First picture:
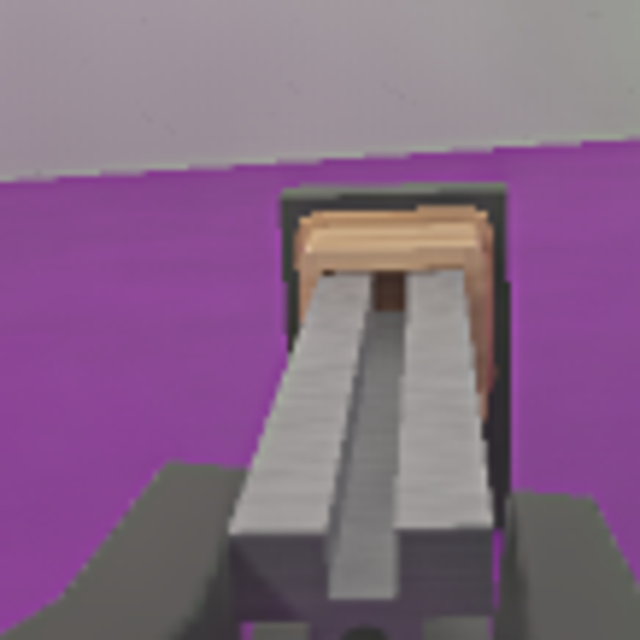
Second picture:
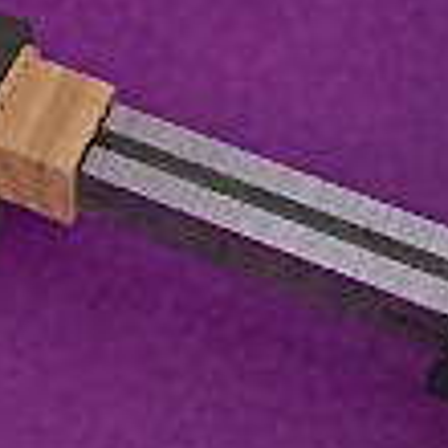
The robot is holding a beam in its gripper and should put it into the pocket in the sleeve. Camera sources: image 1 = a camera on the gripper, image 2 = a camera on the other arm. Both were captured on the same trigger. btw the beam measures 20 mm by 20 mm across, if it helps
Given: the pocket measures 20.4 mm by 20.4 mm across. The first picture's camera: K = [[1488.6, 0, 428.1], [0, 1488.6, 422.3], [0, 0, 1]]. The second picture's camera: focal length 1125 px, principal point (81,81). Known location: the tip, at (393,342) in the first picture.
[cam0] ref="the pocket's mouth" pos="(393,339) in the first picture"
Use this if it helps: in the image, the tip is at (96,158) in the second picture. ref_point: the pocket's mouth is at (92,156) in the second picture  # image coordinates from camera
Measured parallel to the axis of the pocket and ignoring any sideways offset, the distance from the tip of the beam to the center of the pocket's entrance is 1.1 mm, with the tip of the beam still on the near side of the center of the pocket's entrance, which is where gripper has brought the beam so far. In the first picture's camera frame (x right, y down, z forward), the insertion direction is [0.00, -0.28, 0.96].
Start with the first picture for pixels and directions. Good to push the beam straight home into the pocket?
Yes. It's lined up and straight, so guide it straight in.
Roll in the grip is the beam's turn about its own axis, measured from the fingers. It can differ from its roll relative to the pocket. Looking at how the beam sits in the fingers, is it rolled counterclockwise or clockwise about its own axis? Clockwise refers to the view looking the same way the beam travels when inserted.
counterclockwise
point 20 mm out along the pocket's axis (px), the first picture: (390,374)
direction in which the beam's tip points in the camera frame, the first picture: [0.00, -0.29, 0.96]
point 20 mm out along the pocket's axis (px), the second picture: (171,187)
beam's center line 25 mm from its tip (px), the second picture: (196,197)
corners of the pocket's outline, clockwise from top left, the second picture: (111,99), (108,145), (74,212), (75,168)
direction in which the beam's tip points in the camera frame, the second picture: [-0.91, -0.34, 0.22]
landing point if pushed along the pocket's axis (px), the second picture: (92,156)
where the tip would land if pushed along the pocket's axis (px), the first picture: (393,340)
